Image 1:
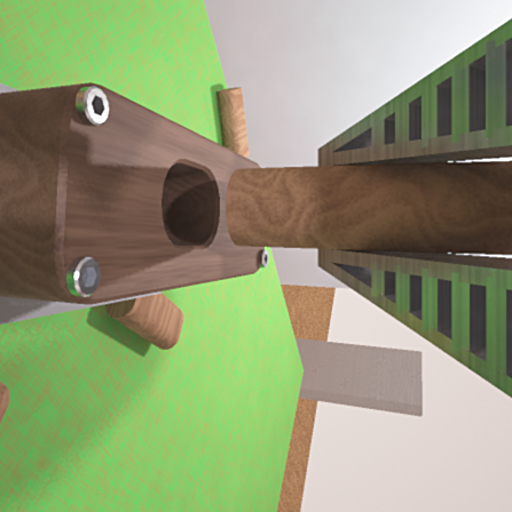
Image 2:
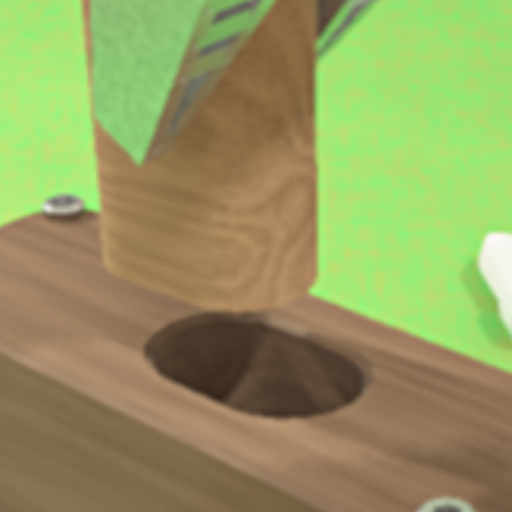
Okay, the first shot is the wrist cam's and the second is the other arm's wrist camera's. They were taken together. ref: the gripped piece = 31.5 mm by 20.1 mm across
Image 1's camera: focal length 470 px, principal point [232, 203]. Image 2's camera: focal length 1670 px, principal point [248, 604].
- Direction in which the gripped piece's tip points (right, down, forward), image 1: [-0.93, 0.00, 0.37]
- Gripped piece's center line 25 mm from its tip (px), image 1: [341, 207]
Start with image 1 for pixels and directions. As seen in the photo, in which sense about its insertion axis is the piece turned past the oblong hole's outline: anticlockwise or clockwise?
anticlockwise
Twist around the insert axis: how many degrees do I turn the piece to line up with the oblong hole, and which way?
4°, clockwise
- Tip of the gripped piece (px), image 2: [209, 265]
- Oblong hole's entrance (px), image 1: [194, 205]
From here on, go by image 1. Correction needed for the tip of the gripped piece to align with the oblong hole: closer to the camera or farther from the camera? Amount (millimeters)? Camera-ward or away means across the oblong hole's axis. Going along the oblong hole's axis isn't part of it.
8.1 mm closer
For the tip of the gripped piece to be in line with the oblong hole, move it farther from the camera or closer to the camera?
Closer
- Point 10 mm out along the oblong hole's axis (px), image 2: [254, 294]
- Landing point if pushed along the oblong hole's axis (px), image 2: [213, 344]
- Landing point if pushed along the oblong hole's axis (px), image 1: [207, 207]
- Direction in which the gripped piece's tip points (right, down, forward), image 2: [0.03, 0.80, 0.60]
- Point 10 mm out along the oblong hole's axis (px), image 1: [230, 206]
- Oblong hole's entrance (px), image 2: [256, 361]
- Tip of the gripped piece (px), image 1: [247, 207]
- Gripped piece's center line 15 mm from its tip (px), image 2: [204, 158]
